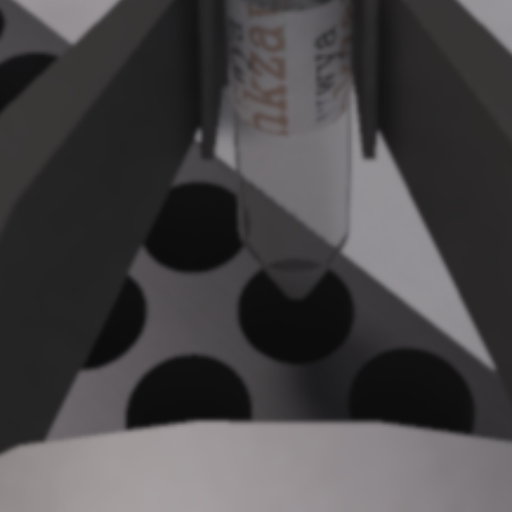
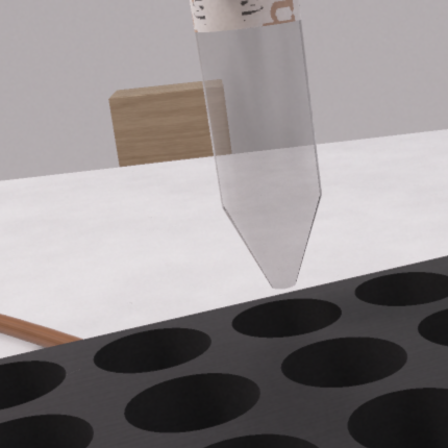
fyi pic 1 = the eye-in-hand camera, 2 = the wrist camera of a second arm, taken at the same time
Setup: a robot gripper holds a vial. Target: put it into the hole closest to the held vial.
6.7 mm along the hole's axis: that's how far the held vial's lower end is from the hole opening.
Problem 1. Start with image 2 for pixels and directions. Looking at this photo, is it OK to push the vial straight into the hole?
Yes. It's lined up and straight, so slide it straight in.

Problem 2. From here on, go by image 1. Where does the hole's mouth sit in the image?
[295, 309]

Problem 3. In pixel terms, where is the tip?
[296, 287]

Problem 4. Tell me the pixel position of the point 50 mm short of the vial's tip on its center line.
[291, 90]

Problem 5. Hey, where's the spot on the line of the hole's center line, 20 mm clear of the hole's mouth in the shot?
[296, 240]

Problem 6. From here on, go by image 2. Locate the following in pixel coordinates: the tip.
[283, 285]

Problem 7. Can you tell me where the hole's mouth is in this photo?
[286, 317]

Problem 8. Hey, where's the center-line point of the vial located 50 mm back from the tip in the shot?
[248, 26]

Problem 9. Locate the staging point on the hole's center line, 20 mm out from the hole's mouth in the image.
[275, 220]

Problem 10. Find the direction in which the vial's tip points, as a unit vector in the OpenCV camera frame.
[0.11, 0.95, 0.29]

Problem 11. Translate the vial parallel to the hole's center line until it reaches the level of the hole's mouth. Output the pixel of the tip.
[287, 316]

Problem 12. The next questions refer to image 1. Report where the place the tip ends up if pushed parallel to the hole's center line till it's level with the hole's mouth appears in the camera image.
[296, 309]

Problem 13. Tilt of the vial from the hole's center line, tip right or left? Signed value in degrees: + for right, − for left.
1
